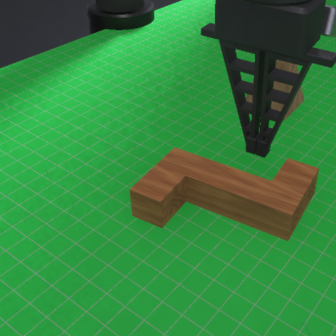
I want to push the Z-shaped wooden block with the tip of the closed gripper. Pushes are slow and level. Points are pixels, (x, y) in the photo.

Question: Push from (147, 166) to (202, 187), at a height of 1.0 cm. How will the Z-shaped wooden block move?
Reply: It slides along with almost no turn.
